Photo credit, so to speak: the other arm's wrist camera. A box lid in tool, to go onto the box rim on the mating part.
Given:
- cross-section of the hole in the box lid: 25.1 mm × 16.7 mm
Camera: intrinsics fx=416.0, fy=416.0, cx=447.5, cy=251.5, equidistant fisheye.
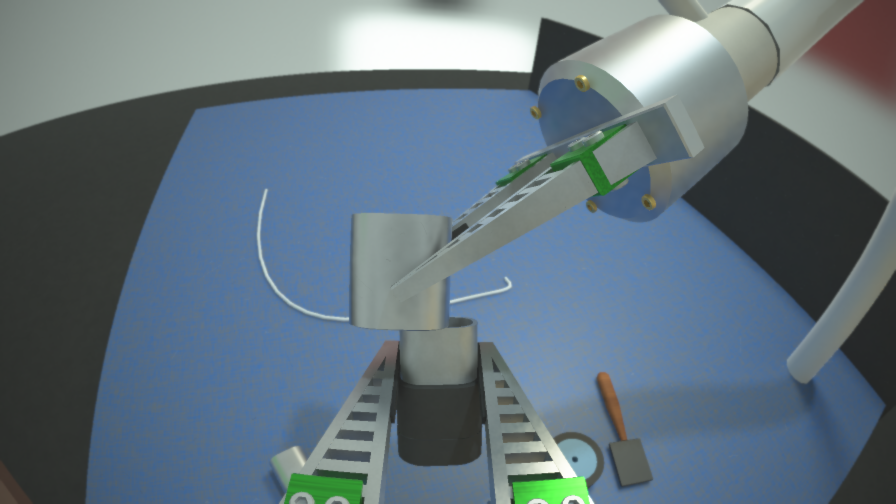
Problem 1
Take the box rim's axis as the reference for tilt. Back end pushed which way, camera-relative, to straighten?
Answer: Toward the camera.

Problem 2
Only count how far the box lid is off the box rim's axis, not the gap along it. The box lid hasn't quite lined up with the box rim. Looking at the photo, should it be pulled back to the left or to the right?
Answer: It should be pulled back to the right.

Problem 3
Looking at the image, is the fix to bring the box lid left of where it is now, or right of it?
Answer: The fix is to bring it right.

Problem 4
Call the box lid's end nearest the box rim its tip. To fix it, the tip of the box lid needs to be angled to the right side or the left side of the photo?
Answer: It needs to be angled to the right side.

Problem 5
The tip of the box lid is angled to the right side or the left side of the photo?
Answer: It is angled to the left side.

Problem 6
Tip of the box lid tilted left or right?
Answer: Left

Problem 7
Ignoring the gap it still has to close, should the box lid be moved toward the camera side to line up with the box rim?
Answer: No
